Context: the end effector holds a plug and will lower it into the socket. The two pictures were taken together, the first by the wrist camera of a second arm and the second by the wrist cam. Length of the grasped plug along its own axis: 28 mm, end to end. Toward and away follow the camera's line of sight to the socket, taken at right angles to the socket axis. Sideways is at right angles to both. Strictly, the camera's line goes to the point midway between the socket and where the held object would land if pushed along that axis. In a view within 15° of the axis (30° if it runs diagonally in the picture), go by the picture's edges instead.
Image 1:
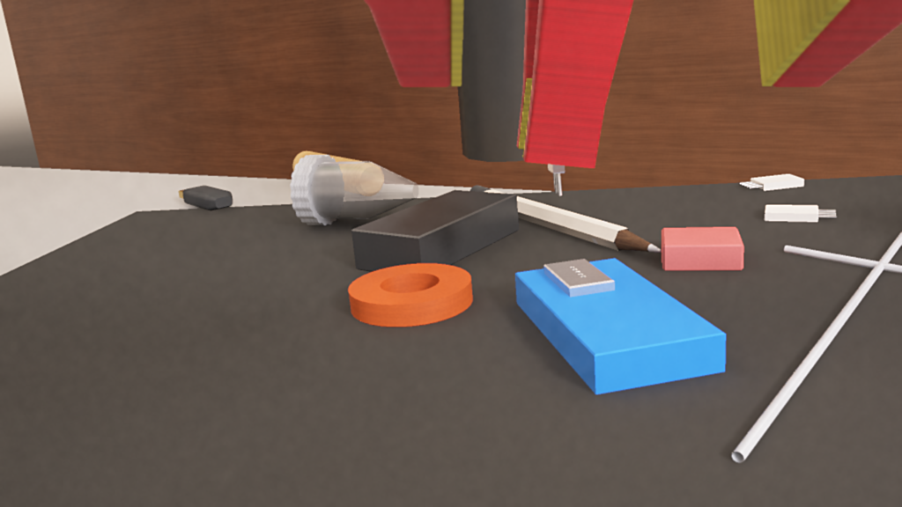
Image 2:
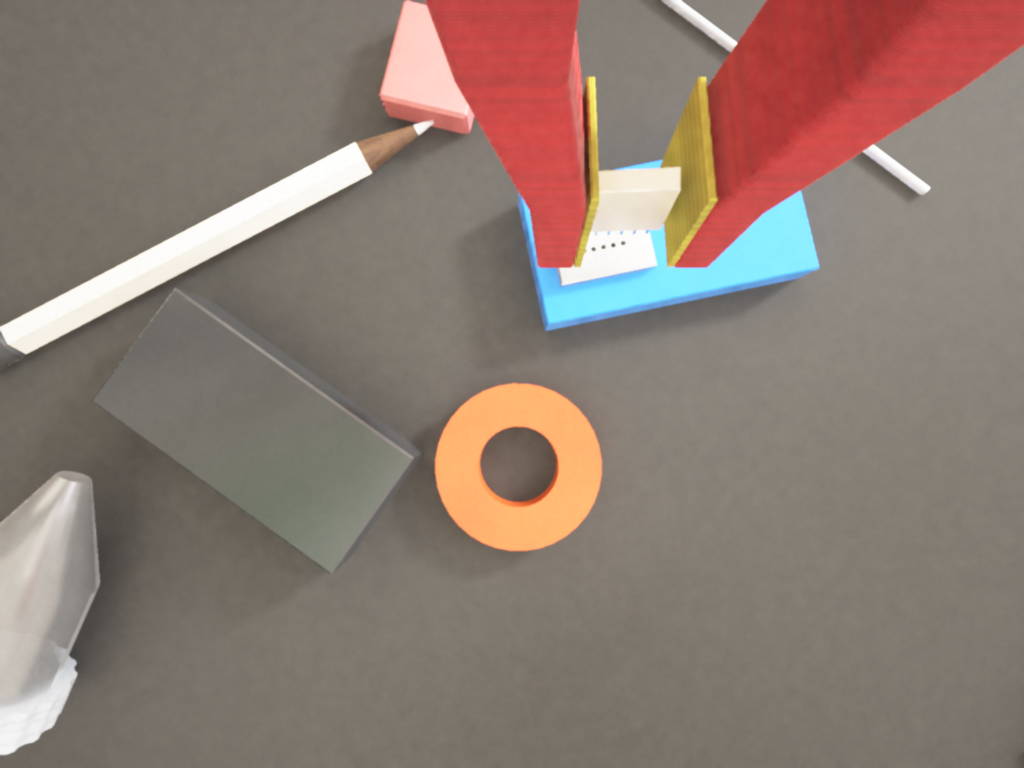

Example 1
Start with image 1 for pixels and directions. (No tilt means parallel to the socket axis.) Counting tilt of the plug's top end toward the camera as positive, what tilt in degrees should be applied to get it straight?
7°
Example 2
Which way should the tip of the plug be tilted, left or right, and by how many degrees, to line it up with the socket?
Left, 3 degrees
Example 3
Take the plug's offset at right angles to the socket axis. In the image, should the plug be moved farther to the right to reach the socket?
Yes
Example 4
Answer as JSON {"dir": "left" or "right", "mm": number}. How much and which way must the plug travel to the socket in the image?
{"dir": "right", "mm": 5.0}
